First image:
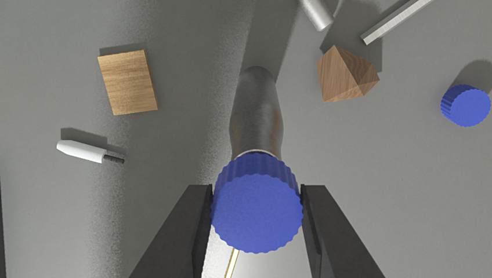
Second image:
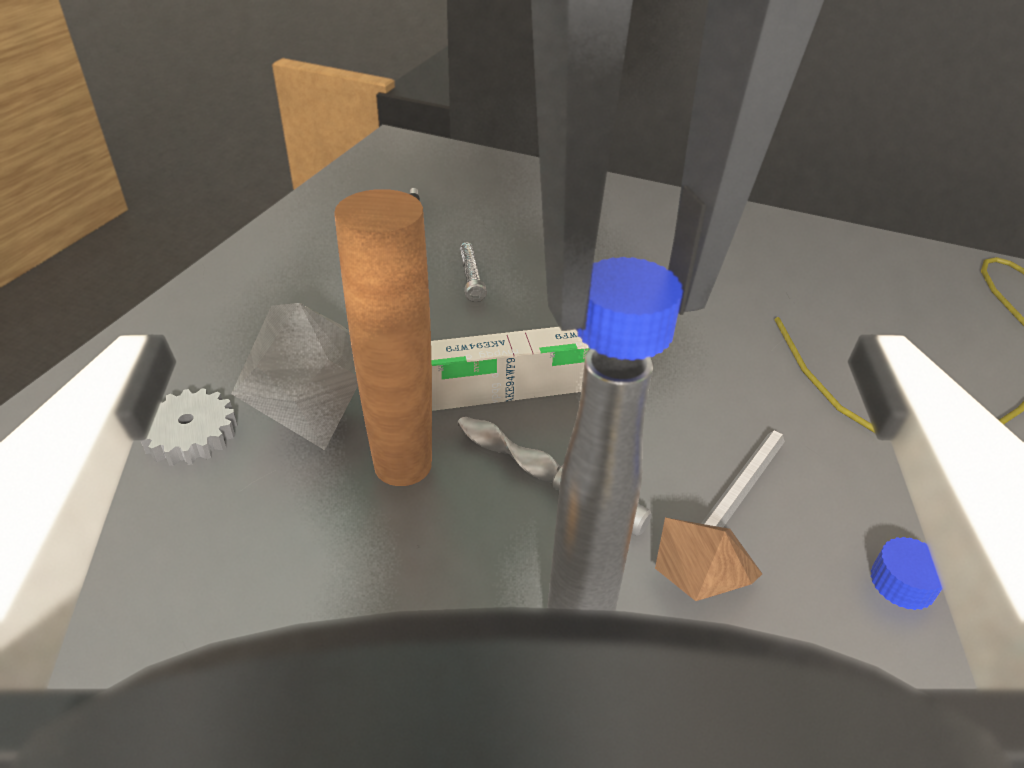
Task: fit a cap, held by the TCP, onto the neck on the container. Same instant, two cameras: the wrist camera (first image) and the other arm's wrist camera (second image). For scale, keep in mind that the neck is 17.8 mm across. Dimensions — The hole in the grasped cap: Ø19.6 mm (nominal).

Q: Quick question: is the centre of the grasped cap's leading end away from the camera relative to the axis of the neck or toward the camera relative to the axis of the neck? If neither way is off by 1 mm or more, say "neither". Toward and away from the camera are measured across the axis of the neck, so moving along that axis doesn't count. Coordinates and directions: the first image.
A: neither
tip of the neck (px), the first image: (256, 175)
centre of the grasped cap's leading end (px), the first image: (256, 191)
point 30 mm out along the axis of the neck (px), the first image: (256, 229)
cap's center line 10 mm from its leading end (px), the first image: (256, 209)
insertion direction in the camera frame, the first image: [0.02, -0.36, 0.93]
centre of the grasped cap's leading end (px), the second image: (624, 328)
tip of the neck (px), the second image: (619, 361)
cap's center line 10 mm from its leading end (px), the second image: (629, 295)
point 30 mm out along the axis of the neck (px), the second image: (634, 263)
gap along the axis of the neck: 11 mm
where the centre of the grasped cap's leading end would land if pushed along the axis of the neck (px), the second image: (619, 361)
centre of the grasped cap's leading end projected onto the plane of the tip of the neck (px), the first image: (256, 175)
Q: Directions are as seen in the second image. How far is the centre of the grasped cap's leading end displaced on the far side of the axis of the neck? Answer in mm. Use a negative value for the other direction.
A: 0
